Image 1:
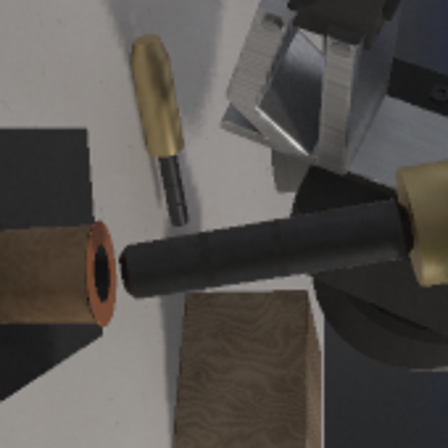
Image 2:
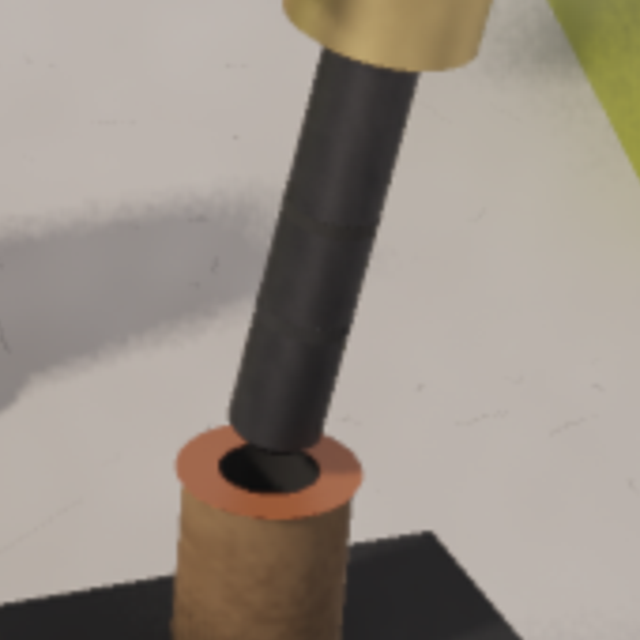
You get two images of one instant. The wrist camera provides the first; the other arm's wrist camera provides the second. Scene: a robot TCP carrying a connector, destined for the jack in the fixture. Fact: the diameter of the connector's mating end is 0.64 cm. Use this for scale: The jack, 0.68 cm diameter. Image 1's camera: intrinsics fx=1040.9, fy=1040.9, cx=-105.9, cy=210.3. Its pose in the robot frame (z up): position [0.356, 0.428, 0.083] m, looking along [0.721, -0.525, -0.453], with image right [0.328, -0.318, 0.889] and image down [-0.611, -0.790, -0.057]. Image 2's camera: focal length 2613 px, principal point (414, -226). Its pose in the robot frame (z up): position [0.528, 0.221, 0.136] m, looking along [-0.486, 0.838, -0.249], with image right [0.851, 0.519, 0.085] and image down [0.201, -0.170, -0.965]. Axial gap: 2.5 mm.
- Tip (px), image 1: (123, 273)
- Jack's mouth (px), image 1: (101, 273)
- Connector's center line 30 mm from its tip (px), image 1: (409, 227)
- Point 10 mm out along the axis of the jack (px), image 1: (189, 270)
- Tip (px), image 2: (271, 435)
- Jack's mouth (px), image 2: (269, 469)
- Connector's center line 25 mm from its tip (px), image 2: (361, 95)
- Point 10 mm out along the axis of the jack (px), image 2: (280, 329)
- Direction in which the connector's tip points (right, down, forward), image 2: [-0.24, 0.92, 0.30]
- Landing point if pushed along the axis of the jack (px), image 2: (268, 470)
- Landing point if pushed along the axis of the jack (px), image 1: (102, 274)

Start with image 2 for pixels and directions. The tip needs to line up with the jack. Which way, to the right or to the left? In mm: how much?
0.0 mm

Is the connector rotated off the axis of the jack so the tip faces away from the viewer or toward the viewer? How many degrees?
Away, 3.5 deg

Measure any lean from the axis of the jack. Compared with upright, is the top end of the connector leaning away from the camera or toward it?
toward

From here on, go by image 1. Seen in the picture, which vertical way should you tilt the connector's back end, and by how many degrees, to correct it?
Down, 7.6°

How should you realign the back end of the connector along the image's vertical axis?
Tilt it down
